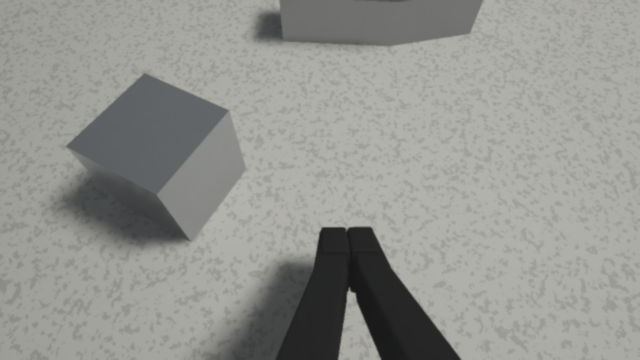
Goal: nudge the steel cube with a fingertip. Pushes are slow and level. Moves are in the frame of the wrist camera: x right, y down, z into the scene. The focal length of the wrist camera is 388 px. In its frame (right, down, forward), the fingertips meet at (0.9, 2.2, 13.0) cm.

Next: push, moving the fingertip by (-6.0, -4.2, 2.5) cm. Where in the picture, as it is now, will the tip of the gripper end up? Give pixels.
(190, 130)

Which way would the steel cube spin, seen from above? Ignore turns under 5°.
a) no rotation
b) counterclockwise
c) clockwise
b

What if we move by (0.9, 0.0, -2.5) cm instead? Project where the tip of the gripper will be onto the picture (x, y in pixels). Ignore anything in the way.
(387, 262)

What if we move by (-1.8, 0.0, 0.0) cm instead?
(291, 246)

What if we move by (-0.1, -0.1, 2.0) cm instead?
(339, 234)
